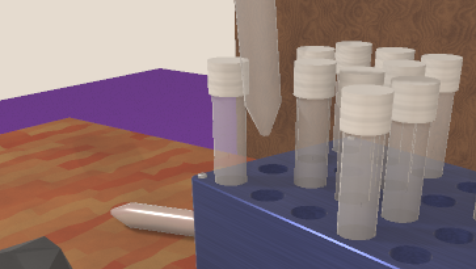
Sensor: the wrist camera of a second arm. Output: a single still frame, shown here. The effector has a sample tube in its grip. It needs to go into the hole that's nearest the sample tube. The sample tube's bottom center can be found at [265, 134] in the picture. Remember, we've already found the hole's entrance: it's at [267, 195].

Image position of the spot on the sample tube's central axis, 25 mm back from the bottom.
[261, 79]
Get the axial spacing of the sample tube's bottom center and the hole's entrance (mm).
30
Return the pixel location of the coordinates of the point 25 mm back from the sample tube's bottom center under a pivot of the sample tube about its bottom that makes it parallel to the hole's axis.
[265, 77]
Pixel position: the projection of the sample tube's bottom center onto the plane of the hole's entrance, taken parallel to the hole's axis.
[265, 195]
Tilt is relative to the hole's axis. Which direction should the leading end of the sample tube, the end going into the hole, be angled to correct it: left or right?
left
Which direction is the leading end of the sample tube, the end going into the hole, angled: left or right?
right
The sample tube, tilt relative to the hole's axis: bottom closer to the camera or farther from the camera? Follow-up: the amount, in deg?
8.0 degrees farther
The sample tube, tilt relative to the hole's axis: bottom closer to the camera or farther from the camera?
farther
